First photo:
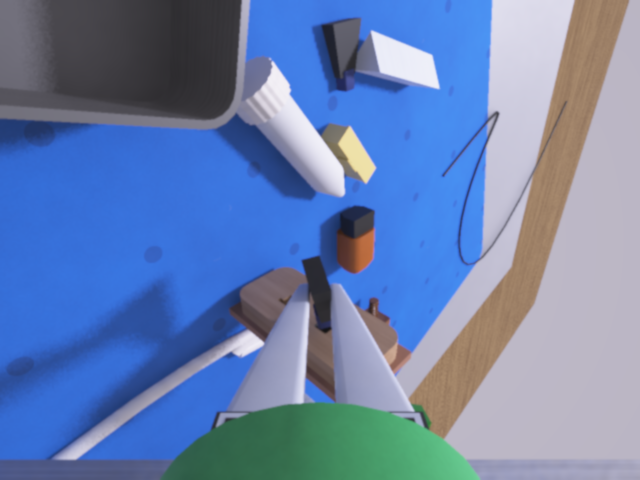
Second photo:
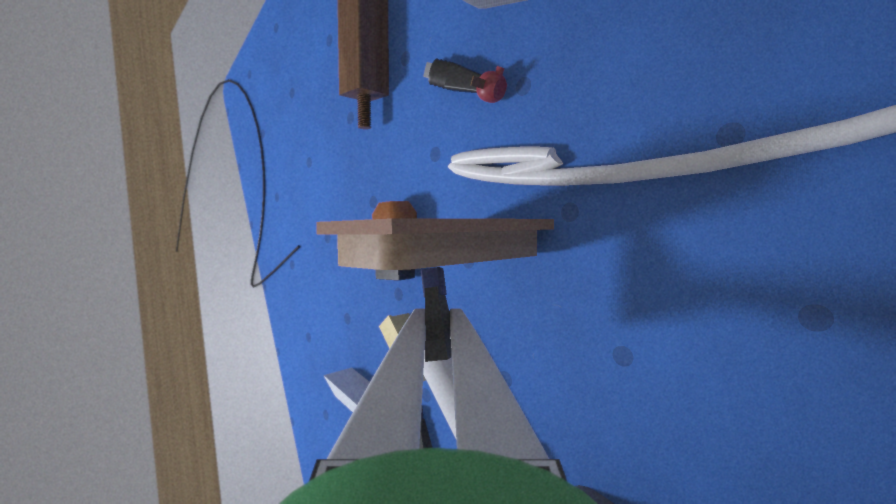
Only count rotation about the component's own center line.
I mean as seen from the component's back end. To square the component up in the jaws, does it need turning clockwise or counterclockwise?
Clockwise
